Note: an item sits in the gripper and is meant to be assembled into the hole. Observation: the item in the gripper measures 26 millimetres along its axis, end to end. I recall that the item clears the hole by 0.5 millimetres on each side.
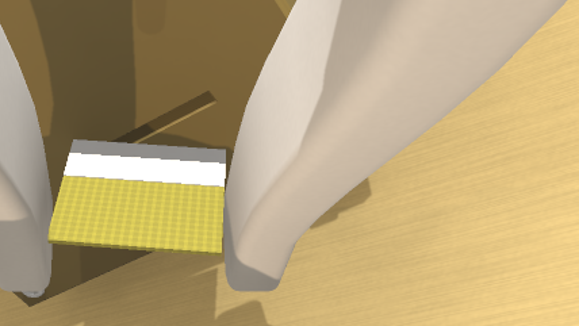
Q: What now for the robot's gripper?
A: Tilt the item's back end 4° right and 7° away from the camera, pivoting on its leading end. Twist it 35° counterclockwise, as seen from its back end. Shift the item 1.1 mm left and 2.1 mm towards the camera. Then push it straight in.
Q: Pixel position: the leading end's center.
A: [149, 147]
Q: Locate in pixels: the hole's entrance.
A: [143, 132]
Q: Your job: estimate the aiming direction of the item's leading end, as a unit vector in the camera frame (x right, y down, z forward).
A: [0.11, -0.63, 0.77]
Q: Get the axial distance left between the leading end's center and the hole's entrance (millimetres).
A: 1.0 mm
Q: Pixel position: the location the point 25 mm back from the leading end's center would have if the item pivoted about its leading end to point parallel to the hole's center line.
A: [144, 260]
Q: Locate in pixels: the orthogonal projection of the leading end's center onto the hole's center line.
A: [142, 136]
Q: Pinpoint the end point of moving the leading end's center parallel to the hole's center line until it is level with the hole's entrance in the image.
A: [149, 143]
